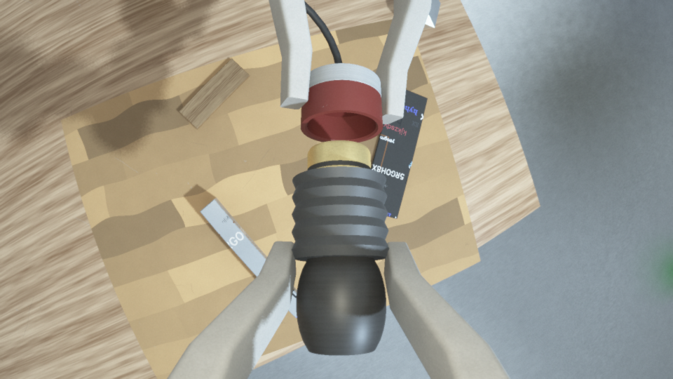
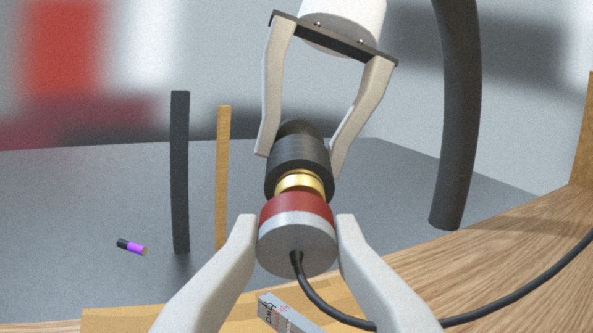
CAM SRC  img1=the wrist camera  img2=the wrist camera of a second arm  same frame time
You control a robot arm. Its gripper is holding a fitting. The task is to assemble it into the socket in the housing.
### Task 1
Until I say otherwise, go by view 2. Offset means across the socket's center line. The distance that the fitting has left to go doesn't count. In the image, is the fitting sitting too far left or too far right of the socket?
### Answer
Right

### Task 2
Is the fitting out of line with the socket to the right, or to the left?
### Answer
right

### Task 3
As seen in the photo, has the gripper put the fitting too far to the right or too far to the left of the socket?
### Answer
It has put it too far to the right.
